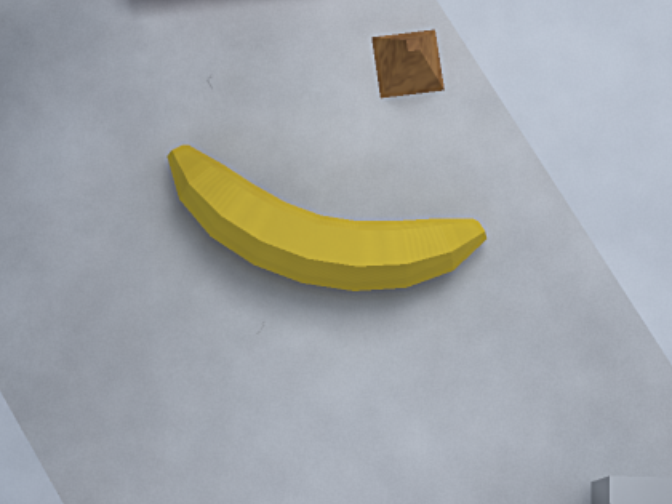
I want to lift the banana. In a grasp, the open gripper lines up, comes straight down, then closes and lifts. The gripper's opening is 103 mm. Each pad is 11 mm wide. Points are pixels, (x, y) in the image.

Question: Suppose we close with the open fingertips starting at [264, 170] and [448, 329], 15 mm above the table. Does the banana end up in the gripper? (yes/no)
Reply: no
